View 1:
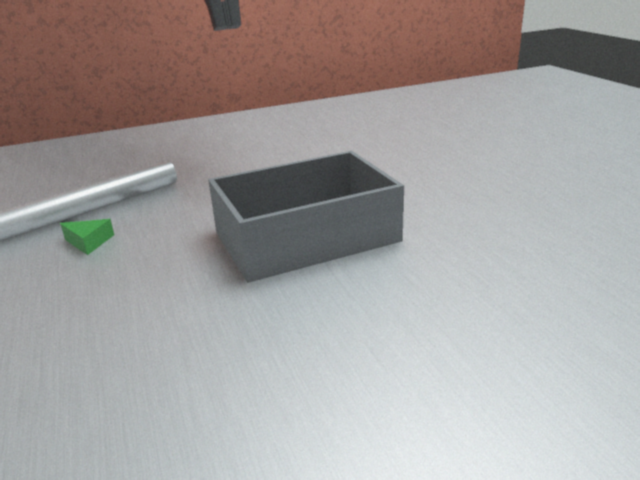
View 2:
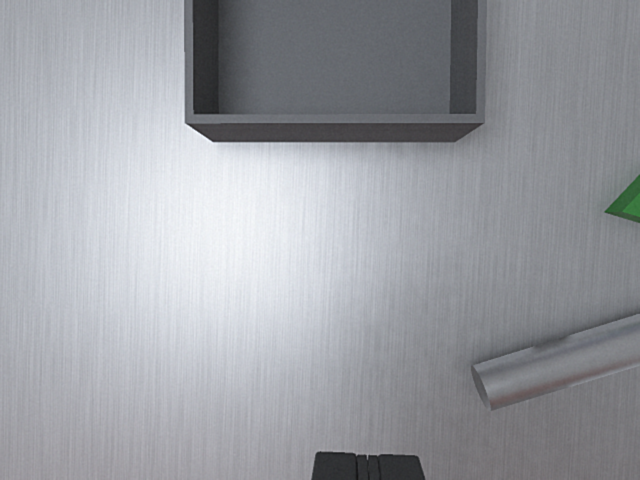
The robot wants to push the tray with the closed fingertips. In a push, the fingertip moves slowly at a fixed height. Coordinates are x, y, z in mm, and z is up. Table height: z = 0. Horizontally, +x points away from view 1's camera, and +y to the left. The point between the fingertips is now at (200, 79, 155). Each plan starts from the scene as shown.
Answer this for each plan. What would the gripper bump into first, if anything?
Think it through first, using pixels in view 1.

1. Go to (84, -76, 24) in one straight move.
Path of the gripper's tip: (227, 27) to (402, 197)
Height above the table: 155 mm to 24 mm
After 180 mm, a finger hits the tray at (359, 155).
Answer: The tray

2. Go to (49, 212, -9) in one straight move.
Path of the gripper's tip: (227, 27) to (72, 262)
Height above the table: 155 mm to -9 mm
After 216 mm, a finger hits the triangular plastic block at (86, 221).
Answer: The triangular plastic block

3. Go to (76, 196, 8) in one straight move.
Path of the gripper's tip: (227, 27) to (97, 229)
Height above the table: 155 mm to 8 mm
After 213 mm, a finger hits the triangular plastic block at (89, 220).
Answer: The triangular plastic block
